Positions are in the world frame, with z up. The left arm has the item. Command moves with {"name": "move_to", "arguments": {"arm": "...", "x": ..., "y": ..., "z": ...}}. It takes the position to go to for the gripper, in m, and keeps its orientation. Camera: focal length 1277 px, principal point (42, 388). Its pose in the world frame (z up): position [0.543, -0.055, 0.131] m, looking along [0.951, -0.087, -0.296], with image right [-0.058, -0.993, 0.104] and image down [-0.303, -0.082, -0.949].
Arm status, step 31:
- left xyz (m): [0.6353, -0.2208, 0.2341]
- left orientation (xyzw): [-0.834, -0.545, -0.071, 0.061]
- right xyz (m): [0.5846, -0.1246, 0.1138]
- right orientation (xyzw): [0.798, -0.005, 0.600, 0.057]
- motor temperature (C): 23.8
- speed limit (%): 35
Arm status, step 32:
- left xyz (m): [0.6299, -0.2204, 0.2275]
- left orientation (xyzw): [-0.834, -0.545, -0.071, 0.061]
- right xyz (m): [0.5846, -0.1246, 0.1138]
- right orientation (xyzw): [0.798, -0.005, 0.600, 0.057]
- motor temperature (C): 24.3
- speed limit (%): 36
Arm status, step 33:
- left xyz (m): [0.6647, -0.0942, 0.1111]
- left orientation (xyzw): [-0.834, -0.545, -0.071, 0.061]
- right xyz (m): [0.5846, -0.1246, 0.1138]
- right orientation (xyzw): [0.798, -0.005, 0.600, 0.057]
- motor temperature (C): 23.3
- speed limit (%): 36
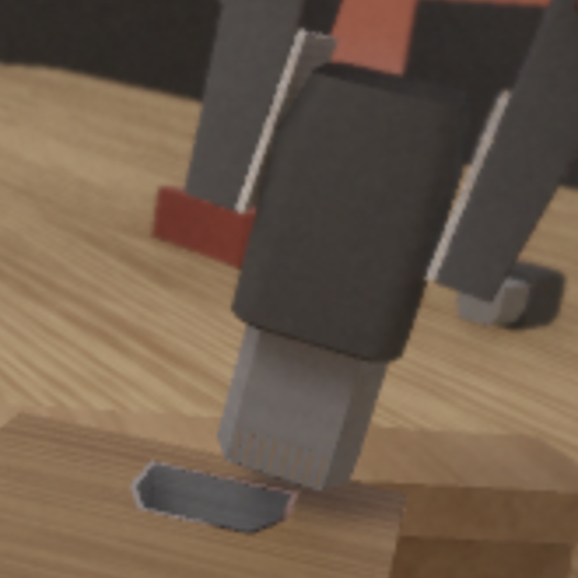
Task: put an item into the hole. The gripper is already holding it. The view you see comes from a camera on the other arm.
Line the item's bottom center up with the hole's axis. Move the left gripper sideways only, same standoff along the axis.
{"name": "move_to", "arguments": {"arm": "left", "x": 0.6620, "y": -0.0864, "z": 0.1111}}
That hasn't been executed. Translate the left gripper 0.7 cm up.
{"name": "move_to", "arguments": {"arm": "left", "x": 0.6647, "y": -0.0942, "z": 0.1181}}
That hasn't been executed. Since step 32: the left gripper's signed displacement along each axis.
[0.0348, 0.1262, -0.1164]
